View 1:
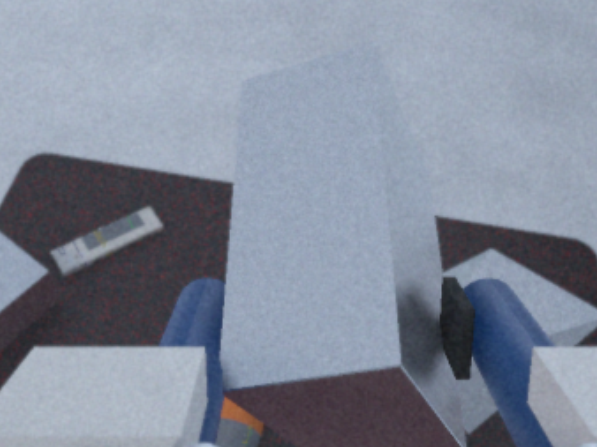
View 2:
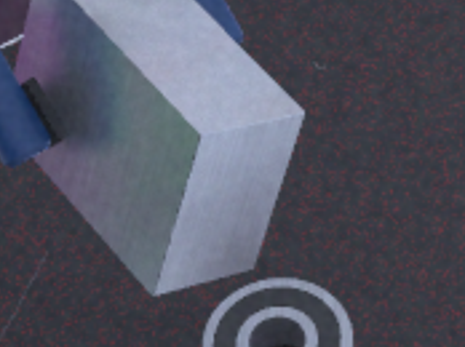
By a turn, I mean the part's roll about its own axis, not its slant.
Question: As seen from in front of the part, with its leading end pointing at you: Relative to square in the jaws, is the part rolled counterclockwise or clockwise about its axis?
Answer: Clockwise

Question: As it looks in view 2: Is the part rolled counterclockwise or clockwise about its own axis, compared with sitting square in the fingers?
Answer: Clockwise
